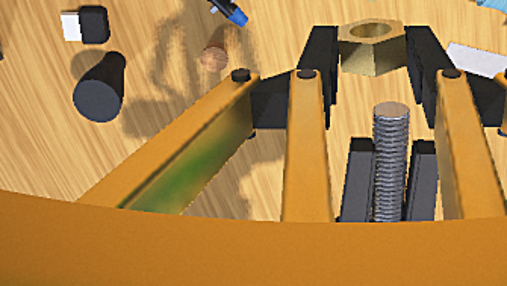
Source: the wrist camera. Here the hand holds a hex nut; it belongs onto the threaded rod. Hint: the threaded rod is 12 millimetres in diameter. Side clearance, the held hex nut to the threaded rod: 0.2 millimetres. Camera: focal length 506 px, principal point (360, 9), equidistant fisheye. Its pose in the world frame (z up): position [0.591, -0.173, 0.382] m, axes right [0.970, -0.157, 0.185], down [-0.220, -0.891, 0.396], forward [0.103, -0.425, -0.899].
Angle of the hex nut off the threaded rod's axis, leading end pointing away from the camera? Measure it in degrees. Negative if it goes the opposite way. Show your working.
If it were straight, the hex nut would be seen about 69° from end-on
It's seen about 66° from end-on
Its tail end leans 69 - 66 = 3° toward the camera, so its leading end points away from the camera
Answer: +3
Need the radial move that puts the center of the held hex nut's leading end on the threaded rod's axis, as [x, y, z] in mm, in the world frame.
[5.7, -1.0, 1.0]
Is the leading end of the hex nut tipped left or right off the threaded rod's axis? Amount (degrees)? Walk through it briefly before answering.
Leading end at (373, 61)
10 mm back along its center line: (370, 30)
If it were straight, that would be at (374, 30)
The difference has a component of 3.4 px left
At about 3.42 px/mm, that's 3.4 / 3.42 = 1.0 mm
Its tail end leans asin(1.0 / 10) = 6° that way, so its leading end points right
Answer: right, 6°
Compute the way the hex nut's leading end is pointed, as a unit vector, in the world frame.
[-0.09, -0.99, 0.12]
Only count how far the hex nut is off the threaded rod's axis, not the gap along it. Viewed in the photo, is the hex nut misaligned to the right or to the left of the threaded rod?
Left
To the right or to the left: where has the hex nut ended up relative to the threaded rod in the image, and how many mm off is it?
To the left, 5.8 mm
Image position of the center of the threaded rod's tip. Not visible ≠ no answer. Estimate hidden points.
(391, 109)
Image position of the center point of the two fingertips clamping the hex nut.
(371, 40)
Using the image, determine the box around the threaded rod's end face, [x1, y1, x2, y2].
[373, 101, 410, 117]
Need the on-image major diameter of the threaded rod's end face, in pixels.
37 px
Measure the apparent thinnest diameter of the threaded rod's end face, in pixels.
17 px
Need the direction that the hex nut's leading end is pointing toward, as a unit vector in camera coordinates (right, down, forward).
[0.09, 0.95, 0.31]
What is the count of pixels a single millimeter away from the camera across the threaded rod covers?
1.4
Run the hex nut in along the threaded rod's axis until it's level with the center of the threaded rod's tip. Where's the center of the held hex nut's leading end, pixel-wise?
(372, 109)
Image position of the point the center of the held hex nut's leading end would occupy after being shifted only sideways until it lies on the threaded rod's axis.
(393, 61)
